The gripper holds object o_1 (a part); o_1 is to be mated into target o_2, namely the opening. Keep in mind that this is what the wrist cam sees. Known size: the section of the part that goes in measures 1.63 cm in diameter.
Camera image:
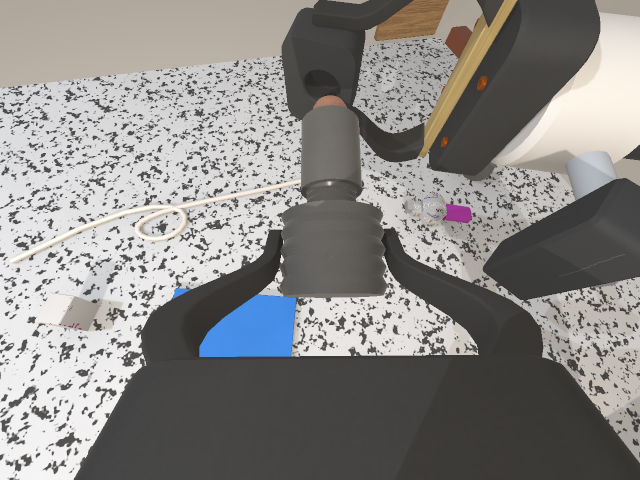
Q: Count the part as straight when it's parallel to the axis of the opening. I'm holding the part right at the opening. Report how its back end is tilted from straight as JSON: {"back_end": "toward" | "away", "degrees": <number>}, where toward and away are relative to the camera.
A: {"back_end": "away", "degrees": 2.2}
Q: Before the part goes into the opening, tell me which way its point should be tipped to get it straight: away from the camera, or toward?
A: Away
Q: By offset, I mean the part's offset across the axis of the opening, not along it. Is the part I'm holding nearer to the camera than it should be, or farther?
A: It's farther than it should be.
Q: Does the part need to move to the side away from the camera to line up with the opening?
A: No
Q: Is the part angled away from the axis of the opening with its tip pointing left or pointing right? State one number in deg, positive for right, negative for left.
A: -17.9
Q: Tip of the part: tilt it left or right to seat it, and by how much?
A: Right by 17.9°
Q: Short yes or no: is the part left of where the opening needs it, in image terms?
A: No
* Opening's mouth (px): x=321, y=88
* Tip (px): x=329, y=106
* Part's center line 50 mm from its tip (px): x=331, y=204
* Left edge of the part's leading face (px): x=315, y=103
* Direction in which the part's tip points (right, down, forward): [-0.01, -0.97, 0.24]
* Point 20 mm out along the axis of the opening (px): x=308, y=121
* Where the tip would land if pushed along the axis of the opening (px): x=331, y=101
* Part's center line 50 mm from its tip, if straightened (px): x=297, y=194
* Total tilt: 18.1 degrees
